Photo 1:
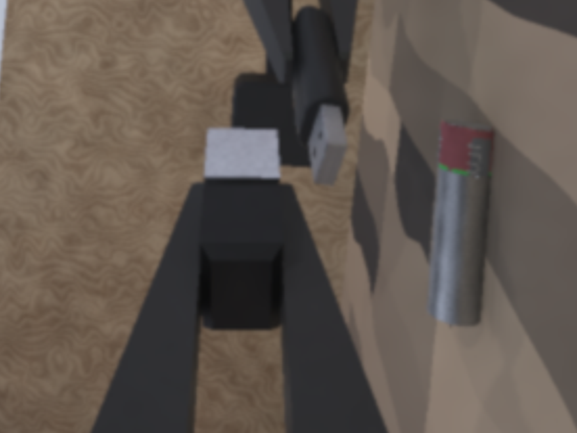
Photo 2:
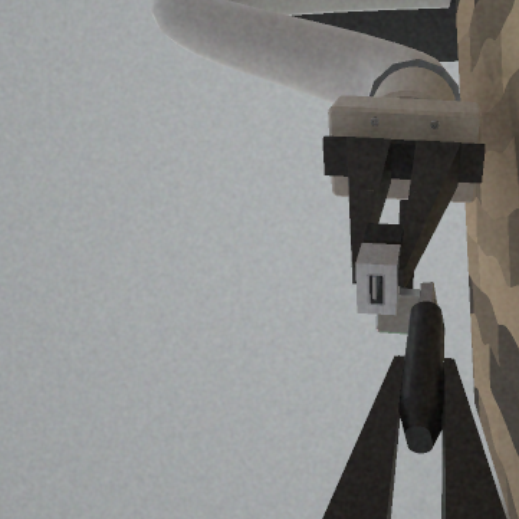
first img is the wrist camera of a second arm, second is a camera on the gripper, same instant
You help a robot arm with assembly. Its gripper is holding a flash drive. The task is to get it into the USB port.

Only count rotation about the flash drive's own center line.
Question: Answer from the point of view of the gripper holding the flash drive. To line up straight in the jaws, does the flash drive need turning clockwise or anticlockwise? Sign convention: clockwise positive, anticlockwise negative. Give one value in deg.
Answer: +11
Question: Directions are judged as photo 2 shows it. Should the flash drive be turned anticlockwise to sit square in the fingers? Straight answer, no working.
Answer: no
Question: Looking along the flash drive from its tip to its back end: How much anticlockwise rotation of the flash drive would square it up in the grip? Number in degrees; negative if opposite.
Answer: +11
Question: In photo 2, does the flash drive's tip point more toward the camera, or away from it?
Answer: away
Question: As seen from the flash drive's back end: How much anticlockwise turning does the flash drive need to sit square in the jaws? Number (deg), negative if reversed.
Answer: -11
